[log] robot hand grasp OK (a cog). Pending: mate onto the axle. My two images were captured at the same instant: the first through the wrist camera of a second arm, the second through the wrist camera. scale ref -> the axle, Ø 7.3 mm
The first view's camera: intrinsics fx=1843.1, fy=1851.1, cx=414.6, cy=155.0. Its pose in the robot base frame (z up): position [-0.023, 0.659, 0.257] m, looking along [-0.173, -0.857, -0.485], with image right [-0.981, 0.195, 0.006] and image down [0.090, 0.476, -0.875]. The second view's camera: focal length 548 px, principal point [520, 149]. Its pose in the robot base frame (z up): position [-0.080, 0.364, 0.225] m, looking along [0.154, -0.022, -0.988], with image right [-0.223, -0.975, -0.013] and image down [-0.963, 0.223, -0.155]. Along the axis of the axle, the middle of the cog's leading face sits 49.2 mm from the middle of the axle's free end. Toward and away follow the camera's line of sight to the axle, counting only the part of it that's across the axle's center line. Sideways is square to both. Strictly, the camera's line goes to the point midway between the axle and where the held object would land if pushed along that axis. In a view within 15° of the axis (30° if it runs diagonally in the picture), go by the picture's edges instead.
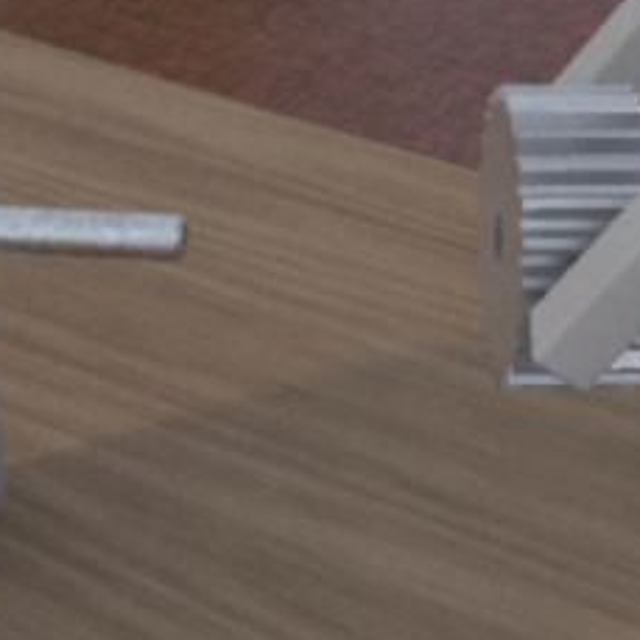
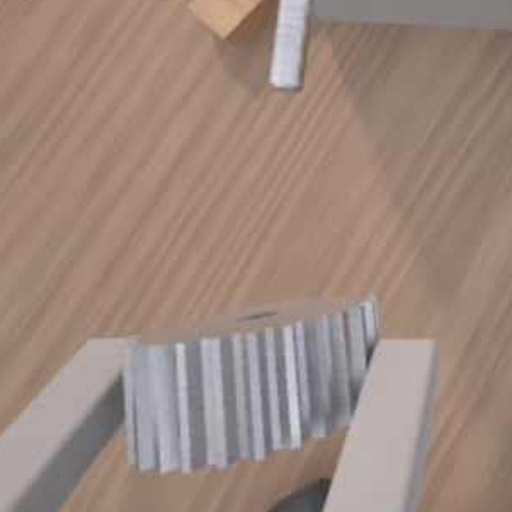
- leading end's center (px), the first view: [498, 237]
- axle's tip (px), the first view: [184, 238]
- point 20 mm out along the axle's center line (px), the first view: [310, 245]
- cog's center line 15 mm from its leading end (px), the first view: [593, 236]
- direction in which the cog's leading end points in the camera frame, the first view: [-0.99, 0.00, -0.11]
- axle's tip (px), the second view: [285, 90]
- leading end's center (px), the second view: [260, 315]
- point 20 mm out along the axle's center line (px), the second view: [274, 177]
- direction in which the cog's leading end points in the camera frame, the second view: [-0.13, -0.99, 0.11]
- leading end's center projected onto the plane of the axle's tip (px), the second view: [289, 88]
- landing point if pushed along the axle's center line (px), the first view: [185, 221]
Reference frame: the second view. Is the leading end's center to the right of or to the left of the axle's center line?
right
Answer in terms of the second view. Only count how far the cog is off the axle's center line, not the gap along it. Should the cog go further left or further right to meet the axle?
left
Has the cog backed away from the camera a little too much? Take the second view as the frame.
No
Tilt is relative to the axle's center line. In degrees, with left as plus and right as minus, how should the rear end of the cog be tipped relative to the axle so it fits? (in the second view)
+11°
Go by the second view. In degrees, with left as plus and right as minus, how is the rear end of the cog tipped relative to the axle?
-11°
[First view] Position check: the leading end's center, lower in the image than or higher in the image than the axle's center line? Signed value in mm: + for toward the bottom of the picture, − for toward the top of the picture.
-3
